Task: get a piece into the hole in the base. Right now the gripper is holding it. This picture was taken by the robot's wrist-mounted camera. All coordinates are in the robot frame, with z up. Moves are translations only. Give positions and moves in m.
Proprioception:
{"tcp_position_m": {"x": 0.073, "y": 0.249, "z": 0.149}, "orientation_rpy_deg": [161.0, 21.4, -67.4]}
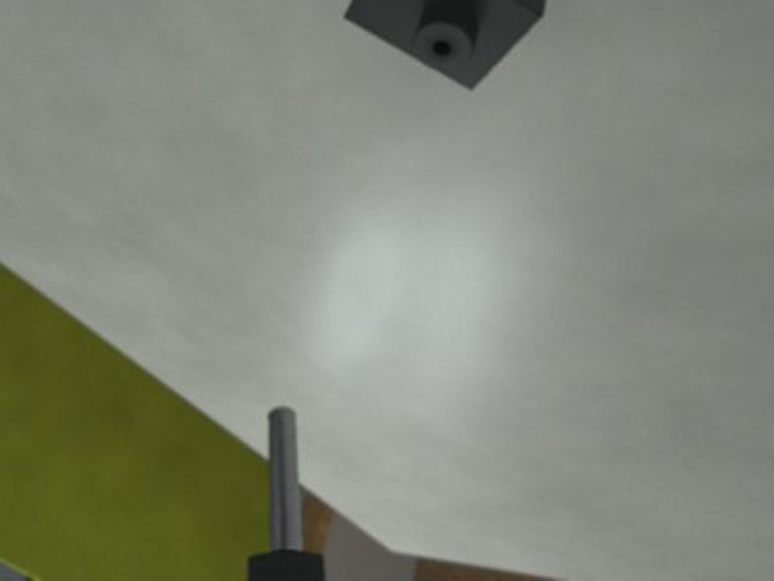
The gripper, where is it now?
{"x": 0.073, "y": 0.249, "z": 0.149}
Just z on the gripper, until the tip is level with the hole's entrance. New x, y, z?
{"x": 0.073, "y": 0.249, "z": 0.061}
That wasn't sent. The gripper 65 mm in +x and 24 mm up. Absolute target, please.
{"x": 0.138, "y": 0.249, "z": 0.173}
